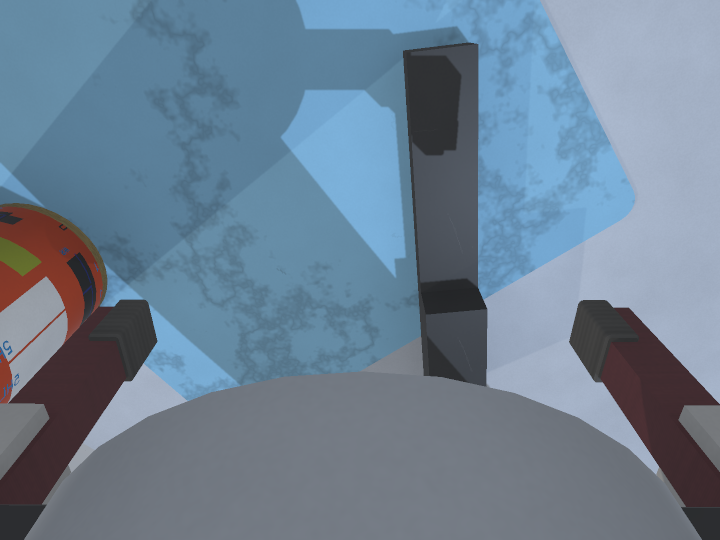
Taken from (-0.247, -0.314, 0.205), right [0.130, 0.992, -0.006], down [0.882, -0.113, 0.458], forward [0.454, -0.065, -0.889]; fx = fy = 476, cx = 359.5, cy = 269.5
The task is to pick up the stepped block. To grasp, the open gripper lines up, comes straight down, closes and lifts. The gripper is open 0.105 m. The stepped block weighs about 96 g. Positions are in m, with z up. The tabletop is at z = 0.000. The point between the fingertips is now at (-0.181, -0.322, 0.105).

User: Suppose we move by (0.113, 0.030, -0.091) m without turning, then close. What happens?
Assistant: It's held firmly, and lifts cleanly.

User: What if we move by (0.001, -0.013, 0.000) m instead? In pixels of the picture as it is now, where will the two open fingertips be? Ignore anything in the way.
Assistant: (106, 329) and (521, 330)
